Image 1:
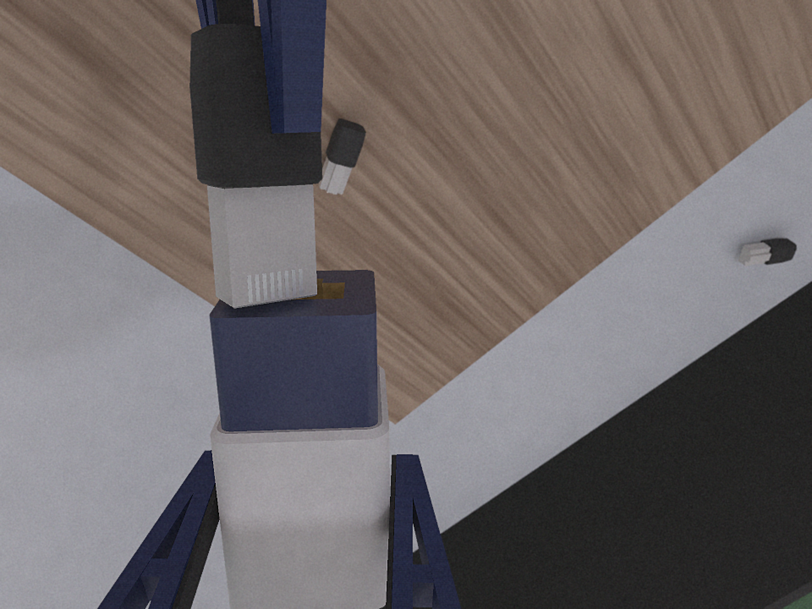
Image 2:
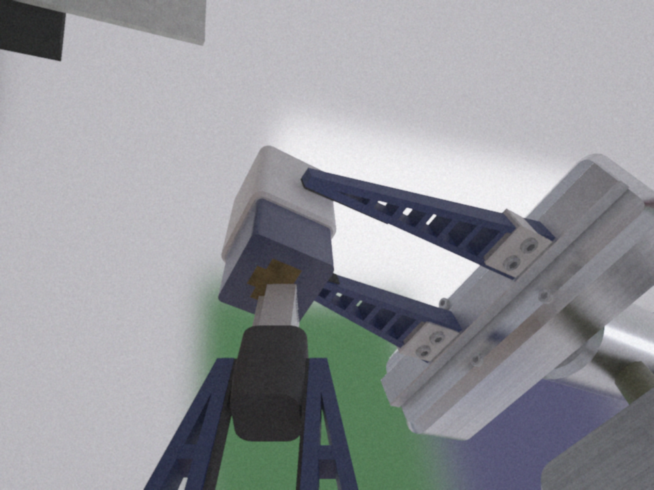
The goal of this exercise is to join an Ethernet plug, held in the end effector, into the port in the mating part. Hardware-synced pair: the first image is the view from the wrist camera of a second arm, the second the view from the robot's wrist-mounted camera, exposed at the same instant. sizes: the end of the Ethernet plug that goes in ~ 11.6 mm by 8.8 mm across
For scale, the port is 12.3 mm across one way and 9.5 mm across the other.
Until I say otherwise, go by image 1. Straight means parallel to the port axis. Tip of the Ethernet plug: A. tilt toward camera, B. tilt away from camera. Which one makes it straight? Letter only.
B
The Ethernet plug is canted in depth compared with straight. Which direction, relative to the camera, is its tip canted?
Toward the camera
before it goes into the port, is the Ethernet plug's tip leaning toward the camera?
yes
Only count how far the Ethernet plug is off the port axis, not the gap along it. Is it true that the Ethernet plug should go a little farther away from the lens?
Yes
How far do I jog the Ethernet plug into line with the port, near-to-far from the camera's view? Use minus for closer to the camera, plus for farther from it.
+3.5 mm
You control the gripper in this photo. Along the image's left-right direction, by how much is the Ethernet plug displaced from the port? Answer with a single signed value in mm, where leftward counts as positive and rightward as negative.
+4.5 mm
